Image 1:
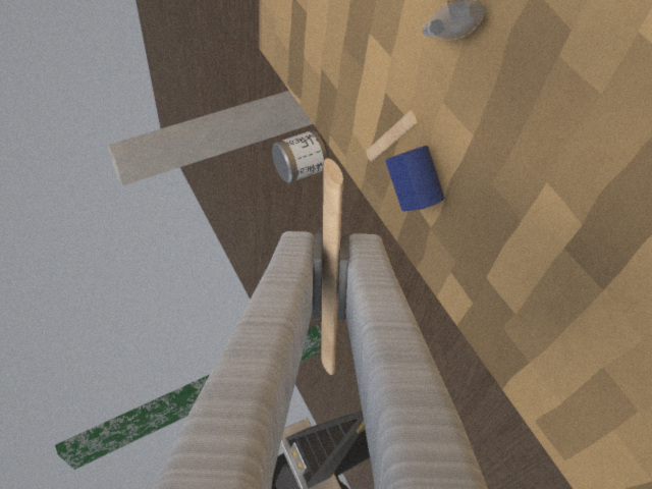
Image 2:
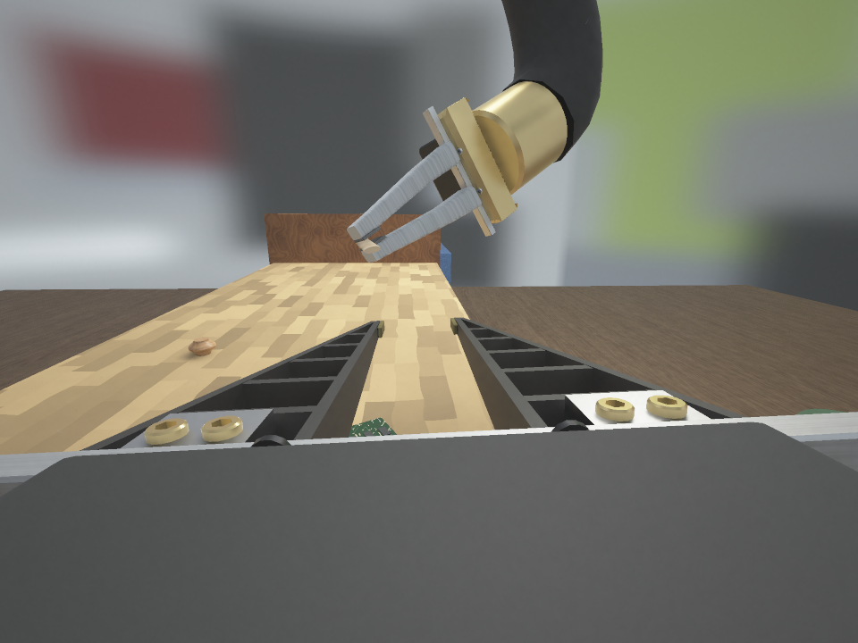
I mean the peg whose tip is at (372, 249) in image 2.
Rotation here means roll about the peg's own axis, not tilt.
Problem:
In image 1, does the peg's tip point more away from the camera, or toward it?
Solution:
Away
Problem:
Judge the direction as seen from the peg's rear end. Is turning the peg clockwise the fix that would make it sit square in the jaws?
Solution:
Yes
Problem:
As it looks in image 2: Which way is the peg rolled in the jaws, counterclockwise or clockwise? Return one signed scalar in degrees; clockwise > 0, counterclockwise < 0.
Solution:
19
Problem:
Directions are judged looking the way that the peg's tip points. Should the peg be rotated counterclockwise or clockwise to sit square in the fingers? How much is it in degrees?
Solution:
Clockwise, 19 degrees
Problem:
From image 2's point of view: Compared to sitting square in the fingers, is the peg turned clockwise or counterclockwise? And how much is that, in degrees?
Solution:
Clockwise, 19 degrees
